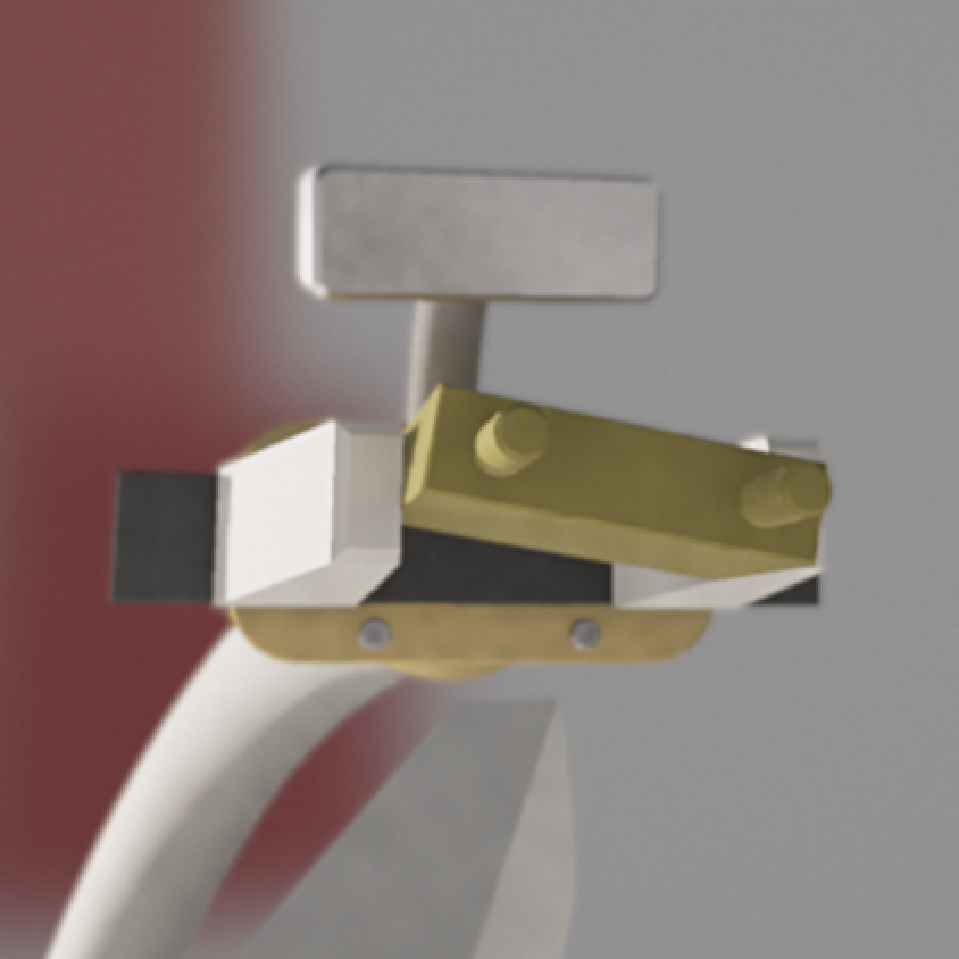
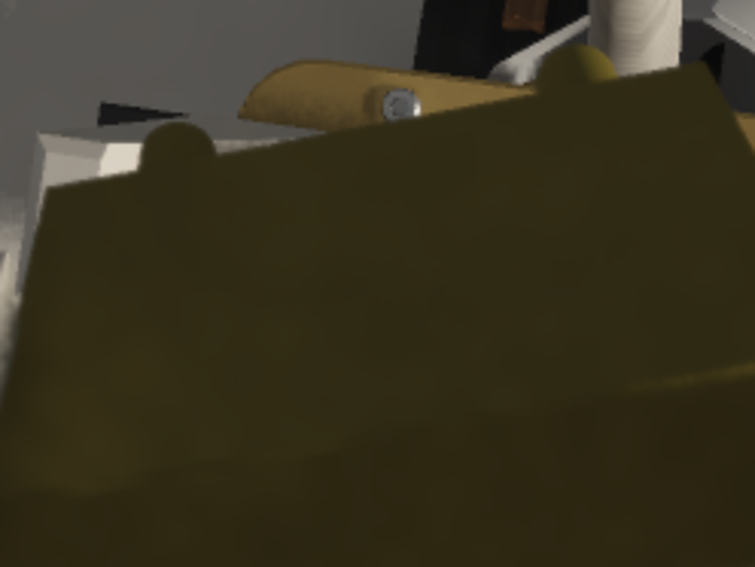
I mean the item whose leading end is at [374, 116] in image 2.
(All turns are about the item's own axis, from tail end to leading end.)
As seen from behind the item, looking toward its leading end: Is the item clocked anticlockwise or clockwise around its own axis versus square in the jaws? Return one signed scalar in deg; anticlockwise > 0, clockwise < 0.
9
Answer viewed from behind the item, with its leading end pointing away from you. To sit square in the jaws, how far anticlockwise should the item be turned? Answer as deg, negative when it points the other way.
-9
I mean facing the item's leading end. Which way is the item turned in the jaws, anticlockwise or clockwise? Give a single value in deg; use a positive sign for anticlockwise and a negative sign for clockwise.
-9
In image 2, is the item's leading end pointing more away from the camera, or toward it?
away
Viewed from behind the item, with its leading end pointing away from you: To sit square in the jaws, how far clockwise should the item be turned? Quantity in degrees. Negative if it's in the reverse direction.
9
